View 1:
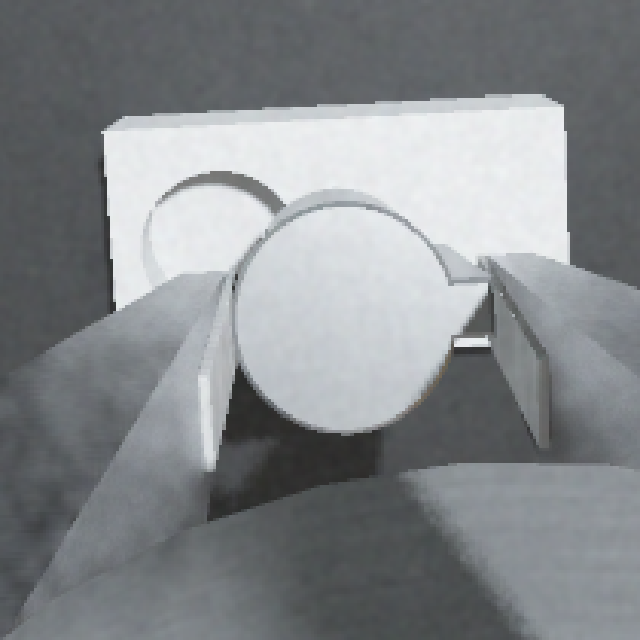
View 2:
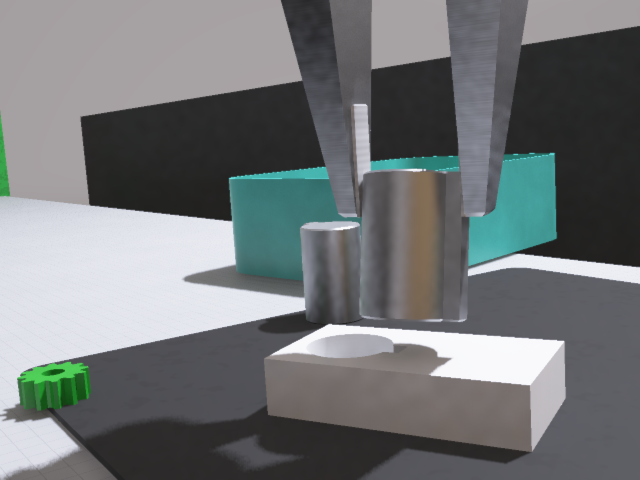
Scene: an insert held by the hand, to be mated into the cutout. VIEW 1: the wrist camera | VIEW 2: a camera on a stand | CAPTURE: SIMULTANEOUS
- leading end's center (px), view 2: (404, 317)
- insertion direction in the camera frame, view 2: [0.06, 0.99, 0.14]
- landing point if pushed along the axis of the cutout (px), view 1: (335, 252)
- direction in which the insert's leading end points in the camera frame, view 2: [-0.03, 1.00, -0.02]
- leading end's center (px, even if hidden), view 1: (337, 271)
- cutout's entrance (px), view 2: (349, 345)
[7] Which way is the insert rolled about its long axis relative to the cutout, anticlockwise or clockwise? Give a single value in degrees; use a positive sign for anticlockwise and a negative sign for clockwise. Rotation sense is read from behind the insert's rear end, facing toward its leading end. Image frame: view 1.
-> 0
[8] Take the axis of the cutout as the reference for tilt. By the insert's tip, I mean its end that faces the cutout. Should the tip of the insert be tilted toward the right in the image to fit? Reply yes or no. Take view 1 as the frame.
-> no
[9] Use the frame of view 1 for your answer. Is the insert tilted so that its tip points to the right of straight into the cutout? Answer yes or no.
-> yes
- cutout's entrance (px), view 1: (220, 248)
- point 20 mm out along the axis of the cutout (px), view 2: (346, 292)
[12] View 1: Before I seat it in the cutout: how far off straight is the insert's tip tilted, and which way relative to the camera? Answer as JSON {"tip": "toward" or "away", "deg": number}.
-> {"tip": "away", "deg": 10}
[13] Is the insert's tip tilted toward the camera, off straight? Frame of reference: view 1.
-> No.
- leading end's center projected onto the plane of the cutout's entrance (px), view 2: (406, 352)
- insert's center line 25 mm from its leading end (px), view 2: (406, 247)
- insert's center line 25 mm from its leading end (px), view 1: (340, 290)
